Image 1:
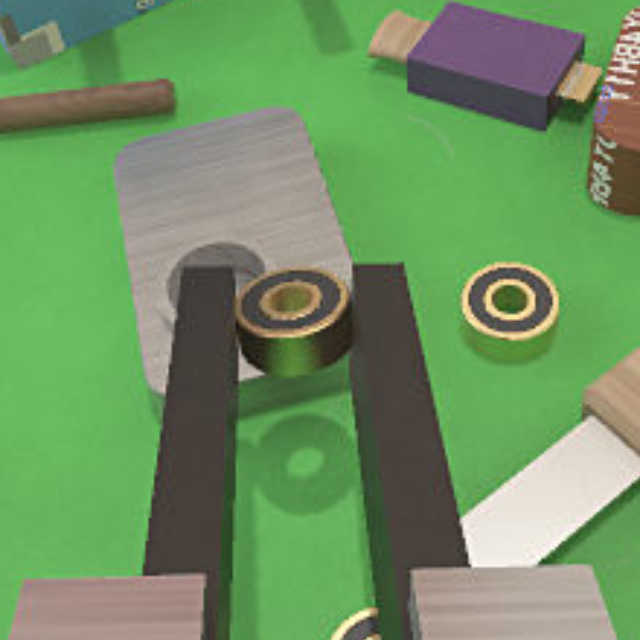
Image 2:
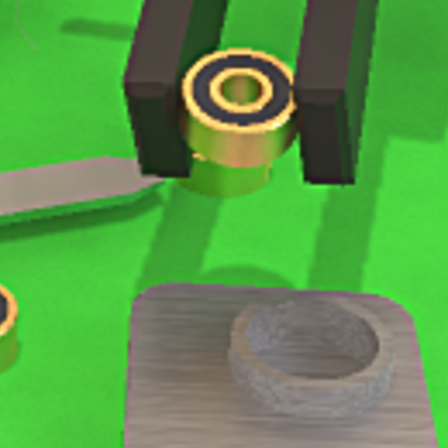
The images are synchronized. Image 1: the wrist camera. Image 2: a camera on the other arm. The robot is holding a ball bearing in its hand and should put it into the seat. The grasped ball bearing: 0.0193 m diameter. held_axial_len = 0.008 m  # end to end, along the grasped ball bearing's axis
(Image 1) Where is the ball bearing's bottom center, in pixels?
(297, 338)
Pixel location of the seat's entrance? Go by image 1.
(216, 281)
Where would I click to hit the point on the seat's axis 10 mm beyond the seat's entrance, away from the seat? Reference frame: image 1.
(206, 249)
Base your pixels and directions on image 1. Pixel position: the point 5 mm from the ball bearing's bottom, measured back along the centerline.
(293, 314)
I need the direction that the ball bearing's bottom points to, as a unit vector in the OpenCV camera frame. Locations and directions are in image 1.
[0.14, 0.85, 0.51]
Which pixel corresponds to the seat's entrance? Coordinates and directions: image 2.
(312, 338)
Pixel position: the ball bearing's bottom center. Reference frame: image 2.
(239, 124)
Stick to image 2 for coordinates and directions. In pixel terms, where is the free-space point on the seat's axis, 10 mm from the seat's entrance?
(318, 283)
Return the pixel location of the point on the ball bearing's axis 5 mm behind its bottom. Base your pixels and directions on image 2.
(240, 102)
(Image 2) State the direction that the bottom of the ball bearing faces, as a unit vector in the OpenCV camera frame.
[-0.02, 0.79, 0.61]
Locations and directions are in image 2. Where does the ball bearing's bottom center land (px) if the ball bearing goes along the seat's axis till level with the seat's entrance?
(231, 221)
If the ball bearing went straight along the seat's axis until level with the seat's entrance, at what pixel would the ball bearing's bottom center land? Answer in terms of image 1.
(310, 398)
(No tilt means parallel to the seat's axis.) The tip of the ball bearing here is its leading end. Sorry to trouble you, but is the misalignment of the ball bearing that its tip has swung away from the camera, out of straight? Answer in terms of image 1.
No
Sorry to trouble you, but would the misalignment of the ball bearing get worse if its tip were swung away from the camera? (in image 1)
No
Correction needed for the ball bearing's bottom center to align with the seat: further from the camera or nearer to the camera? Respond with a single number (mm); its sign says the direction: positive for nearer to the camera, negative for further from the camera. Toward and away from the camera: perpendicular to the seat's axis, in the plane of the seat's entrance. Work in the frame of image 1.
-32
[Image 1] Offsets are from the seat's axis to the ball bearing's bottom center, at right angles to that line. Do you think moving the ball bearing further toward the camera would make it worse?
Yes
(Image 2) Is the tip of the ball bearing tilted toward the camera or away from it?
away
